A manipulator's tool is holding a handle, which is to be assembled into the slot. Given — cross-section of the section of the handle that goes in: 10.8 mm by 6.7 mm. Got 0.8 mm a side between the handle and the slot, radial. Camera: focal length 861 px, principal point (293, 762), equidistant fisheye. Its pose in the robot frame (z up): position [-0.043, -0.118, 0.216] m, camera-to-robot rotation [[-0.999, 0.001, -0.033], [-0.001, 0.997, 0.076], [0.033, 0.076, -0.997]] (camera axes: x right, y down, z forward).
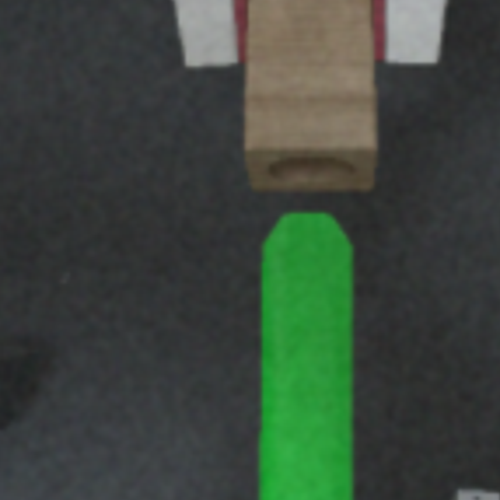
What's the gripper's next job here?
Shift the handle 14 mm to the far side. Then guide it straight in.

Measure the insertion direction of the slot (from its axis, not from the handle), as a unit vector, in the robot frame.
[0.00, -0.99, 0.13]

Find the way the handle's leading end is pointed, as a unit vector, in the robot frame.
[0.00, -0.99, 0.13]

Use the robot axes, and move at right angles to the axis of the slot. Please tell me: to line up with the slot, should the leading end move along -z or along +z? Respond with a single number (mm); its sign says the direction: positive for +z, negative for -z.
-14

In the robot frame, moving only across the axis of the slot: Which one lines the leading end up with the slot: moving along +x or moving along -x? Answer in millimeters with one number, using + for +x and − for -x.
-1
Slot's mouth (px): (311, 170)
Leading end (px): (307, 219)
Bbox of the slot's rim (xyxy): [267, 157, 354, 182]
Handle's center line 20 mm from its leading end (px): (306, 367)
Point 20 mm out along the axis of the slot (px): (310, 293)
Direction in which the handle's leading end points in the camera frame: [0.01, -0.98, -0.21]
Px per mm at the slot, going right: 7.0
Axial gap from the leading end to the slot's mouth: 15 mm
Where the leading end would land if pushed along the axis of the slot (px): (307, 124)
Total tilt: 0°
